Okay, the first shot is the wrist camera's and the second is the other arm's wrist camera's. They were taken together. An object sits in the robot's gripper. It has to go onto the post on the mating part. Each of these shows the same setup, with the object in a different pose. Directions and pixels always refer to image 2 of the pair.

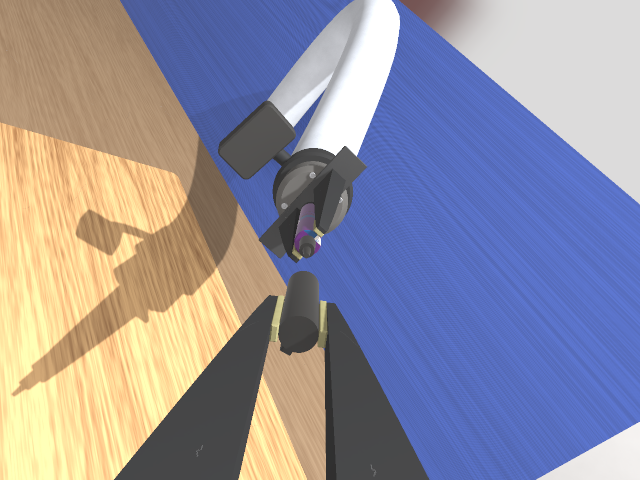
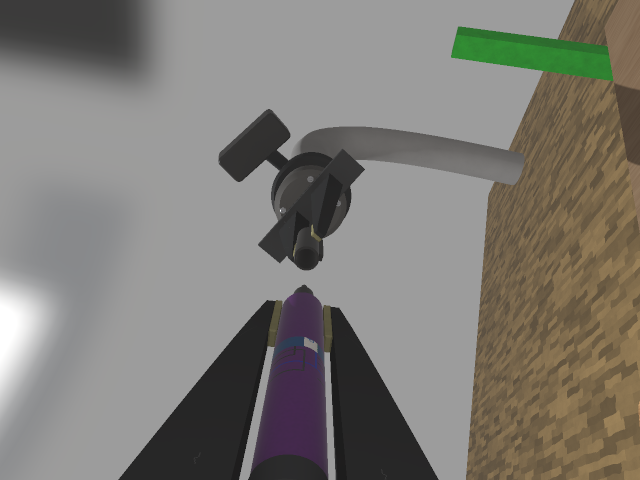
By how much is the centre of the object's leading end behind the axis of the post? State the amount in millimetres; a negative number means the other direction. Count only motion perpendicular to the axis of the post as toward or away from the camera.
0.0
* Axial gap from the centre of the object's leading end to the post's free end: 41.2 mm

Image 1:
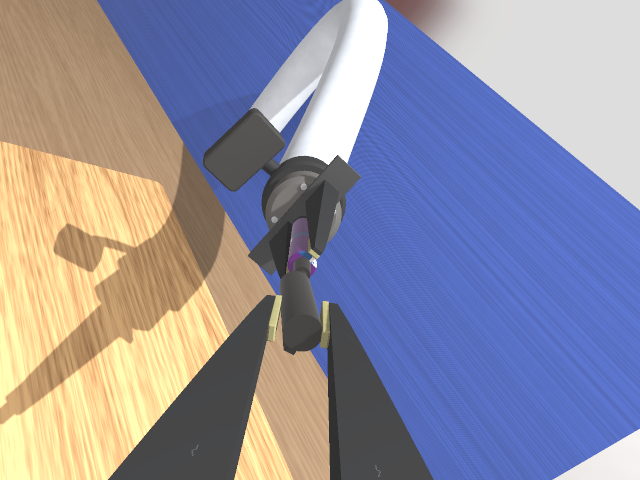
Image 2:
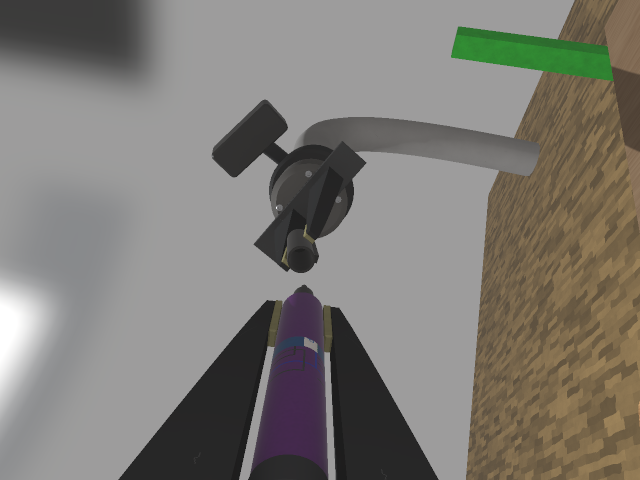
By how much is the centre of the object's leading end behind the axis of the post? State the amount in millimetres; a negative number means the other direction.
-5.7
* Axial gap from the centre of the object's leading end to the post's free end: 19.7 mm
